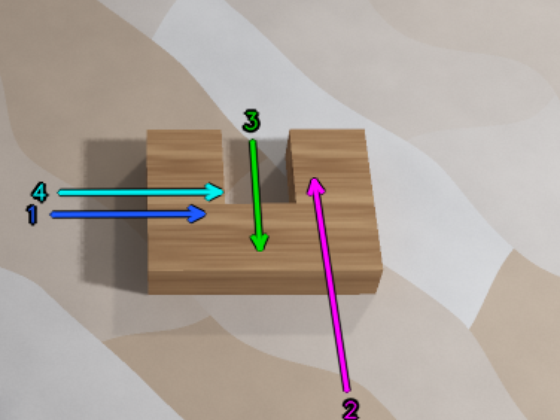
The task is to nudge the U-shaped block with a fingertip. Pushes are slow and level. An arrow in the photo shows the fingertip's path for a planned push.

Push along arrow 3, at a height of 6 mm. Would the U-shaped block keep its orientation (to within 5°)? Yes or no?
Yes
